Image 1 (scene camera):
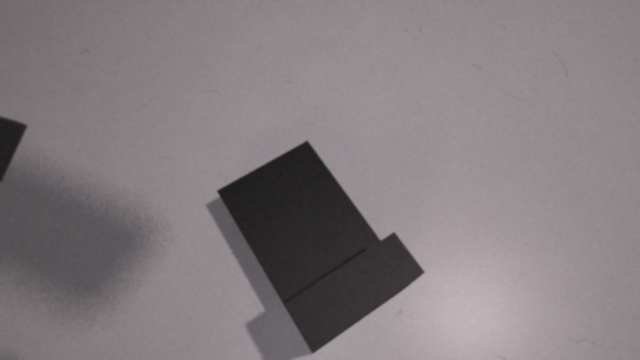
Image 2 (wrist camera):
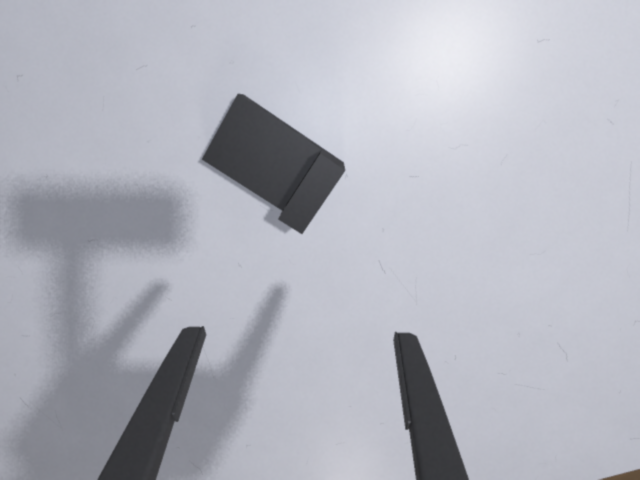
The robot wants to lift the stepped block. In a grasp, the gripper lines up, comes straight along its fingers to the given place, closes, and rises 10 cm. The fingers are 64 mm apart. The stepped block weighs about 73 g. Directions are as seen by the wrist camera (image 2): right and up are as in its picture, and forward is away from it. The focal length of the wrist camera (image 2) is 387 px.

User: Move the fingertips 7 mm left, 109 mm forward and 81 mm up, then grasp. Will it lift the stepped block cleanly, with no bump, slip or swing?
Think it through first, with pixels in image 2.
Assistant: Open fingertips: [246, 159] and [349, 160]
Their height above the table: 22 mm
Way in: clear.
The fingers overlap it by 17 mm from their tips.
Width at the pads: 23 mm
Once gripped, the pads press on it about 10° from head-on.
Weight: about 73 g
Center of mass: [282, 167]
The pads can hold that.
Answer: Yes

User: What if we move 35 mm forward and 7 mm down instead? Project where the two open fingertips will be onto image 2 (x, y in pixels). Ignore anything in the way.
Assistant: [229, 328] and [378, 332]

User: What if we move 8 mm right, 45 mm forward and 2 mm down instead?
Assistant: [251, 312] and [391, 316]

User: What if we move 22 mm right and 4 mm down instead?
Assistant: [270, 340] and [459, 346]

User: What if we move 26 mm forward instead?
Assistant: [223, 315] and [381, 319]
